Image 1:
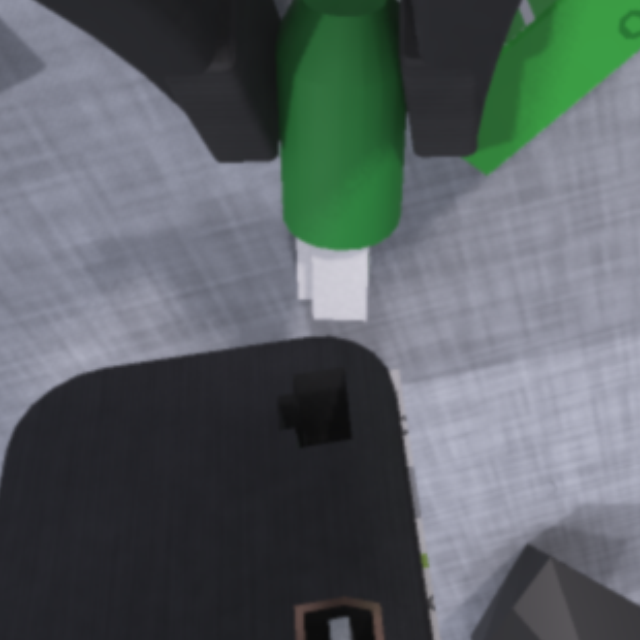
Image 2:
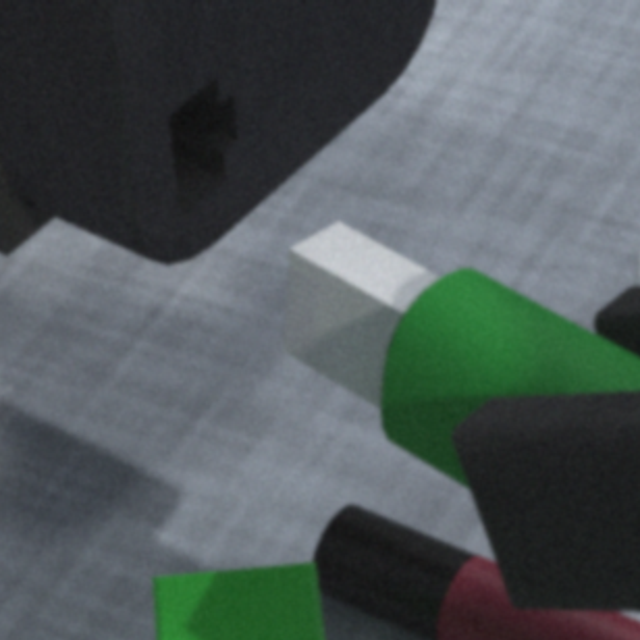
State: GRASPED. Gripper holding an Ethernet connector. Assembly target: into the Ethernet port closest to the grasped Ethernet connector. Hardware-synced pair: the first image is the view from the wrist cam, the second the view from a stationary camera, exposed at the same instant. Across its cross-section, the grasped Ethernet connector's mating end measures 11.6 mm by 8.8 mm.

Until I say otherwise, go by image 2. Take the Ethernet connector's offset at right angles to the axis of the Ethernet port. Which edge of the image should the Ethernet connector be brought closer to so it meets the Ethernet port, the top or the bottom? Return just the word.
top

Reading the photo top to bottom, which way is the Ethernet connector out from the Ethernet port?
Toward the bottom

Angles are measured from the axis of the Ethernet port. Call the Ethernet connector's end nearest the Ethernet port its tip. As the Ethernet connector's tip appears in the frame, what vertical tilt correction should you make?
Tip tilted down

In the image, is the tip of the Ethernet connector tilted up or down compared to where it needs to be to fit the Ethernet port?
up

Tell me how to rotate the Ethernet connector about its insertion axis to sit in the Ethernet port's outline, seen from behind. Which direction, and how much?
Counterclockwise, 8 degrees

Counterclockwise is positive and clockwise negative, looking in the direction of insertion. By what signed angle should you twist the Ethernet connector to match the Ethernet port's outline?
+8°

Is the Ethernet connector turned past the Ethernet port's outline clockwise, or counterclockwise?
clockwise

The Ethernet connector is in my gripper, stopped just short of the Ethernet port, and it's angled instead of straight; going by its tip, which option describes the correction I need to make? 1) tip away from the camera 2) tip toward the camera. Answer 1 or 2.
2
